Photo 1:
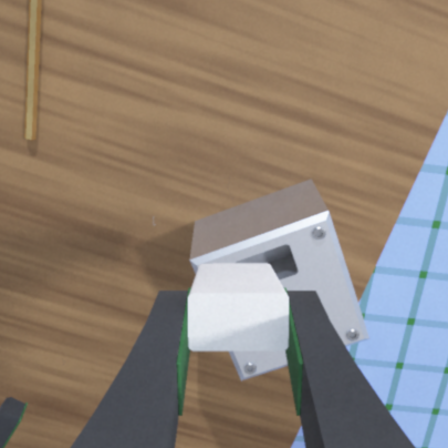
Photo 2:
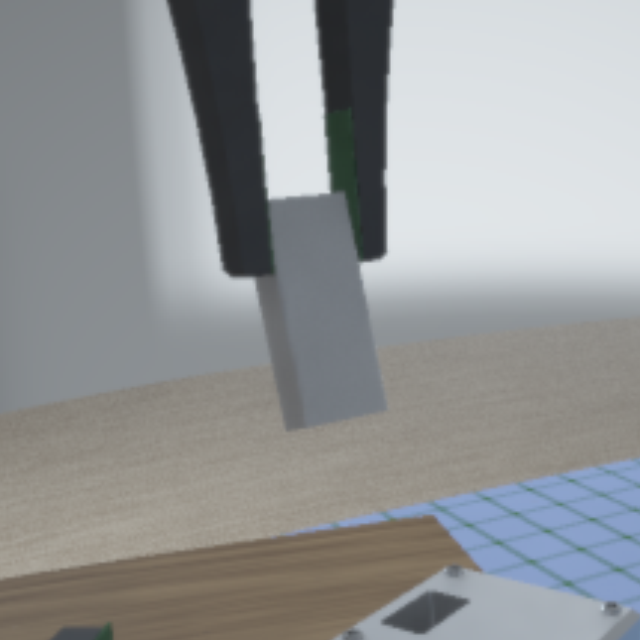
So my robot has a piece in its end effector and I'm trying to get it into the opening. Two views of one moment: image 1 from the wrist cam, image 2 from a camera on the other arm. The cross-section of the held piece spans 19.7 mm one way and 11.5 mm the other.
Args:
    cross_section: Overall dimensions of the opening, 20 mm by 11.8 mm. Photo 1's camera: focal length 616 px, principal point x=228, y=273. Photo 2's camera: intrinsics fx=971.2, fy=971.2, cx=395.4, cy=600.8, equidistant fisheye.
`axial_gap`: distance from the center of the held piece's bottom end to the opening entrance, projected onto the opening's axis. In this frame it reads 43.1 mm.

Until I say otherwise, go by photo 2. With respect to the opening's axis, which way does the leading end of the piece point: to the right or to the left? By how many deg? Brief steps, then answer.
Leading end at x=336, y=420
30 mm back along its center line: x=308, y=281
If it were straight, that would be at x=327, y=278
The difference has a component of 20.2 px to the left
At about 4.89 px/mm, that's 20.2 / 4.89 = 4.1 mm
Its rear end leans asin(4.1 / 30) = 8° that way, so its leading end points to the right
Answer: right, 8°

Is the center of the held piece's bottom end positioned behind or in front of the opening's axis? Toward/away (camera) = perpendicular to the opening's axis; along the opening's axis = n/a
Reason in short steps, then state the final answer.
Photo 2: leading end at x=336, y=420, opening at x=426, y=611
Photo 1: leading end at x=234, y=284, opening at x=266, y=267
Let g be the gap along the axis, d the offset away from photo 2's camera, and s the offset to the right in photo 2
s ≈ -16.7 mm
In photo 2 it looks 40.5 mm out along the axis: 0.9 g + 0.44 d + 0.02 s = 40.5
In photo 1 it looks 3.0 mm out along the axis: 0.38 g - 0.69 d + 0.62 s = 3.0
Solving: g = 43.2 mm, d = 4.4 mm
Answer: behind

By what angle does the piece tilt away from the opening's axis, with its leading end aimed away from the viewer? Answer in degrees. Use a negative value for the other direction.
-13

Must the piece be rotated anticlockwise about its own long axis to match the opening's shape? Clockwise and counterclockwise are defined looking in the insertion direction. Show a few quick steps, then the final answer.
Across its leading end, its midline runs from x=295, y=430 to x=376, y=412
Matched to the opening, that would run from x=305, y=428 to x=366, y=413
So it's rolled about 20° clockwise
Answer: yes
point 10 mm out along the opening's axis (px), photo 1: x=268, y=279
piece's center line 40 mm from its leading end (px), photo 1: x=237, y=314
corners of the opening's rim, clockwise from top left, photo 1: x=233, y=262, x=288, y=243, x=299, y=273, x=245, y=291
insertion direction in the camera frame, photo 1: [-0.01, -0.39, 0.92]
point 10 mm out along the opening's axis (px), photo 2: x=424, y=569
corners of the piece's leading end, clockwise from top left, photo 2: x=283, y=431, x=363, y=414, x=390, y=409, x=307, y=428
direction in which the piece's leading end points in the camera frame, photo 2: [0.19, 0.96, 0.22]
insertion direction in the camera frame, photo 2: [0.05, 0.90, 0.43]
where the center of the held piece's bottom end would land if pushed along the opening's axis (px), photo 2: x=350, y=606
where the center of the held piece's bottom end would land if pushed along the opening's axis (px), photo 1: x=232, y=232
